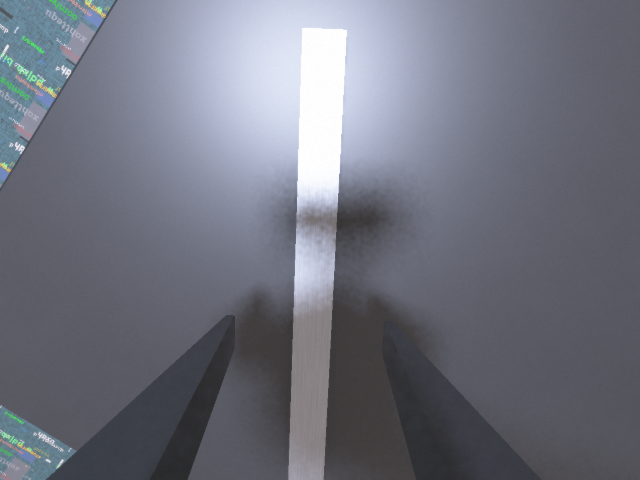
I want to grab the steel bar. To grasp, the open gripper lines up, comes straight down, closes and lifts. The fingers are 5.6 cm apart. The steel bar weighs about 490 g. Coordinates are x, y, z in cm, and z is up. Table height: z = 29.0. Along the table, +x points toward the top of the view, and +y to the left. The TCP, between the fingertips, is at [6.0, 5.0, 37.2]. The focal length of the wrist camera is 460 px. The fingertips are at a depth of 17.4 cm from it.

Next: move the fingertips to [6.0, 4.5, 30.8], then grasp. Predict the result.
The fingers miss it, and close on air.

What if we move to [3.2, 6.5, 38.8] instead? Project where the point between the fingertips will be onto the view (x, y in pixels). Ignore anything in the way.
[267, 425]

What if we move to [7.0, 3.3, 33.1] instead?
[348, 275]

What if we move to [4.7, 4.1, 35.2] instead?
[330, 341]

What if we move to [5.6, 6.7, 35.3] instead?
[269, 324]

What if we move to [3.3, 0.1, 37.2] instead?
[434, 396]

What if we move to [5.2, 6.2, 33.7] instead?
[284, 317]

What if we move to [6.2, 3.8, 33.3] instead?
[335, 294]
